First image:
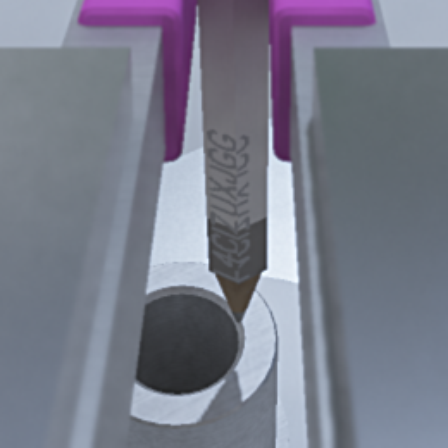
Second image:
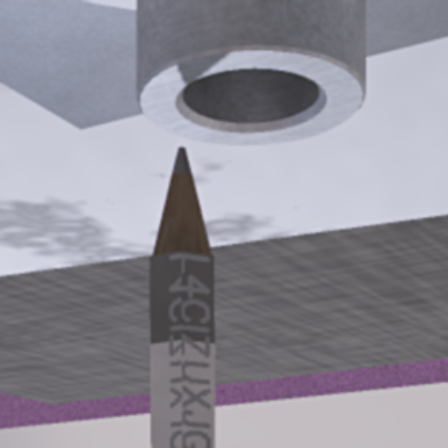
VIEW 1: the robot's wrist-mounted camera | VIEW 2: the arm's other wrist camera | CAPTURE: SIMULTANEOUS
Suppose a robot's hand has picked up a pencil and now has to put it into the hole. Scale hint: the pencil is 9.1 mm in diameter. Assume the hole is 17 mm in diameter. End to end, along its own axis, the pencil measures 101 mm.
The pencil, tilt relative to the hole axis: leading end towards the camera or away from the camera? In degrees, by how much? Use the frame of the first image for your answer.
0.2° towards
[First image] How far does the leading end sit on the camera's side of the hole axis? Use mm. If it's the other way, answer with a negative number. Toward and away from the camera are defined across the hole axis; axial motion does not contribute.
+1.7
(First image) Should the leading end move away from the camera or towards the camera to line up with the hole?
Away
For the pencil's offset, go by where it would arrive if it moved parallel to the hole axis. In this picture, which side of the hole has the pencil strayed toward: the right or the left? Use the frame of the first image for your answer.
It has strayed toward the right.
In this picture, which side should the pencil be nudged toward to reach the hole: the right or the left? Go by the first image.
It should be nudged toward the left.
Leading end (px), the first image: [239, 320]
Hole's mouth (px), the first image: [179, 338]
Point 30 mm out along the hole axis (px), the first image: [171, 198]
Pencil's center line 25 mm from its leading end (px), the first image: [236, 200]
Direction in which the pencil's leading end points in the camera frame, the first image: [0.01, 0.78, 0.62]
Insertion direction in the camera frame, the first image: [0.00, 0.78, 0.62]
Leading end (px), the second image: [181, 148]
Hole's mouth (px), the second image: [250, 102]
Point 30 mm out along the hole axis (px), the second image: [250, 346]
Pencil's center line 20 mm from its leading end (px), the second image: [182, 311]
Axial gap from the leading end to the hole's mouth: 6.0 mm
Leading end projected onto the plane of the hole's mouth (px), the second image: [181, 98]
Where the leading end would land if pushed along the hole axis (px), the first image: [239, 346]
